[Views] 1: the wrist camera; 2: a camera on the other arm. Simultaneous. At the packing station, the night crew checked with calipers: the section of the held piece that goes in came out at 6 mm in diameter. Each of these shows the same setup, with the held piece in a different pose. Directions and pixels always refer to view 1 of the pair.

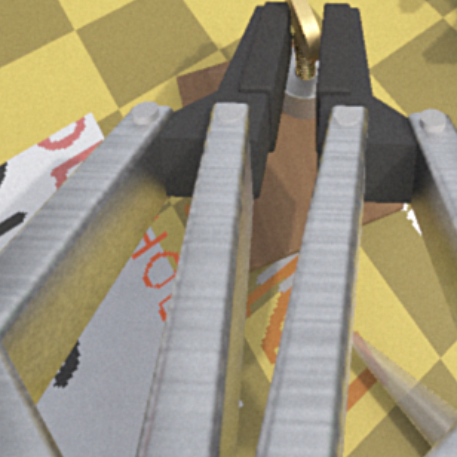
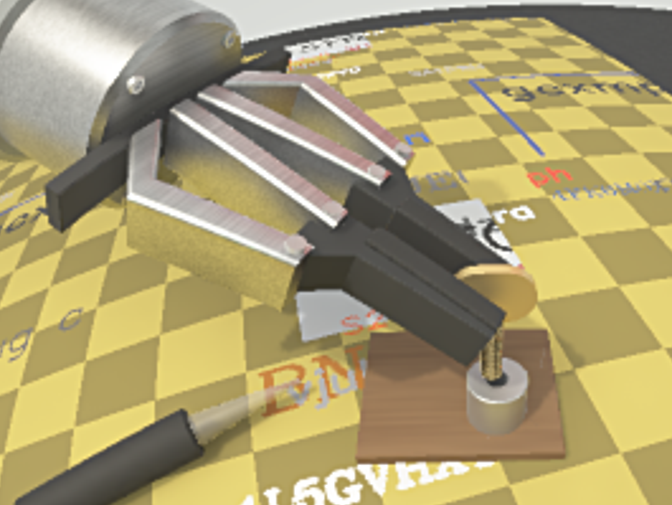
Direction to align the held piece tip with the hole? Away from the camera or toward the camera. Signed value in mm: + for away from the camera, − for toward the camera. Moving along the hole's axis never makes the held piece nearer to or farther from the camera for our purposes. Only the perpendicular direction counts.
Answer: 1.6

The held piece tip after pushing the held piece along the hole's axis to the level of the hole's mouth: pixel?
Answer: (306, 75)

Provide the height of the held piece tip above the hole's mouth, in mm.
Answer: 2.4 mm

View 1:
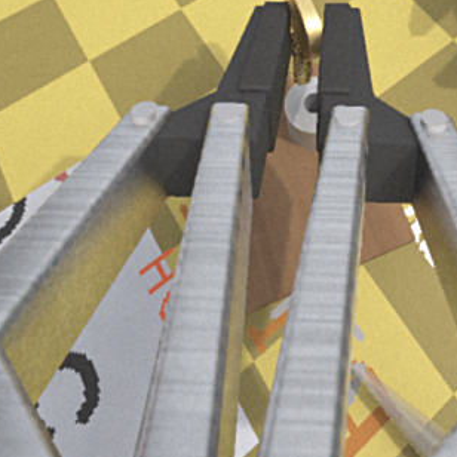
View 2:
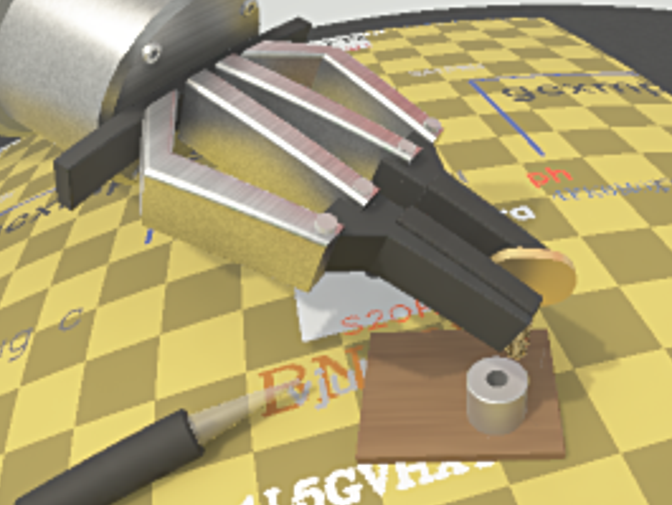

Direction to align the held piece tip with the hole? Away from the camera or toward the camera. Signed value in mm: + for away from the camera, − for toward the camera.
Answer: -4.2

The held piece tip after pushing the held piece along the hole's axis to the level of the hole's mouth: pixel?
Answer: (303, 91)

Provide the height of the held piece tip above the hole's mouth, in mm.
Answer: 9.2 mm

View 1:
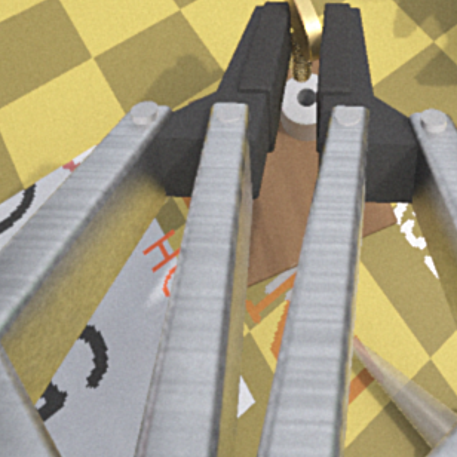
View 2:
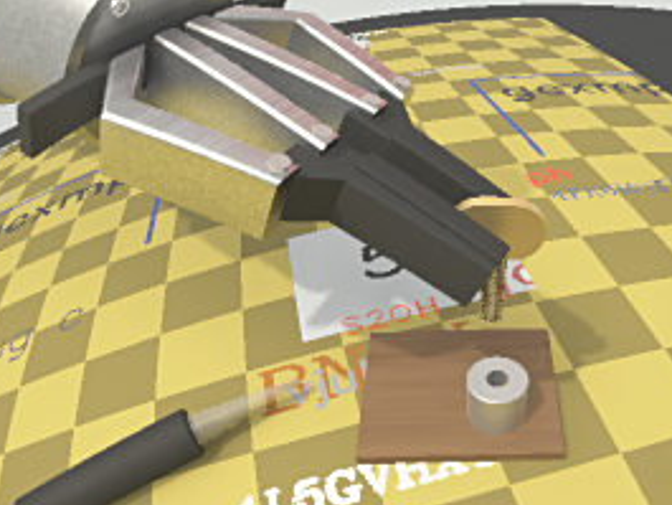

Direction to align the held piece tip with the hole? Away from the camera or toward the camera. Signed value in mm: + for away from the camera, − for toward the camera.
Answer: 2.6

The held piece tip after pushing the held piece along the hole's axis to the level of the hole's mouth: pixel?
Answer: (302, 105)

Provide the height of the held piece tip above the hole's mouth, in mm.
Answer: 21.7 mm

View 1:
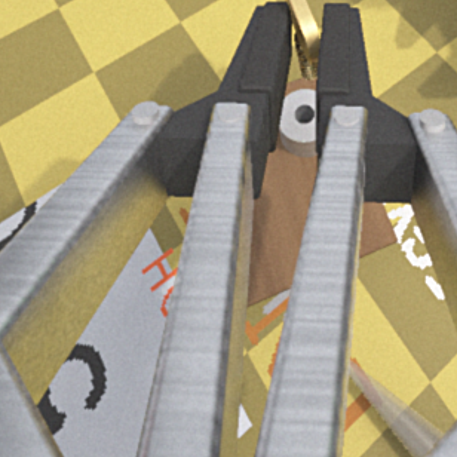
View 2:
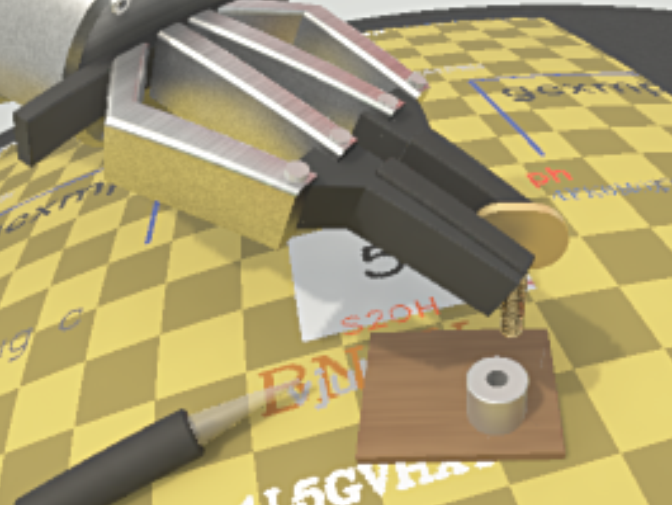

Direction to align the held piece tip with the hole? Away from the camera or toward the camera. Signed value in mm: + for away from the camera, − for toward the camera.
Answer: -3.6

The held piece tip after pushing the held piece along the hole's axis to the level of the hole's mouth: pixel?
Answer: (312, 102)

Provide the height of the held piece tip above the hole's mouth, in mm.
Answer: 22.5 mm

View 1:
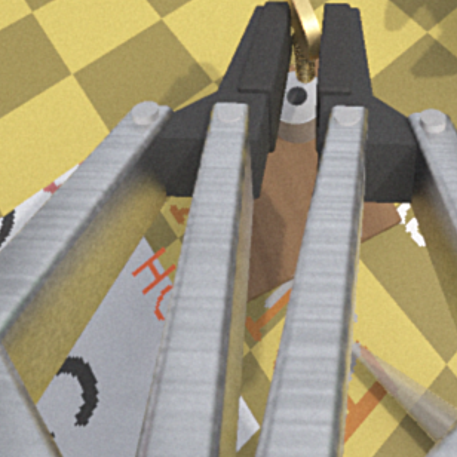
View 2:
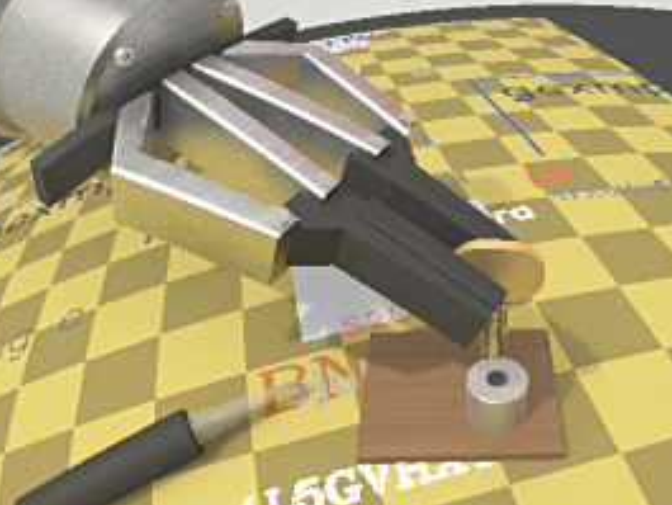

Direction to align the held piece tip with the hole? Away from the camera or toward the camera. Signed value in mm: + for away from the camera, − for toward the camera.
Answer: 0.5

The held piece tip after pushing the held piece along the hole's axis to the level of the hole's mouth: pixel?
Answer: (307, 96)

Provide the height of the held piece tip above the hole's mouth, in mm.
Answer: 13.2 mm
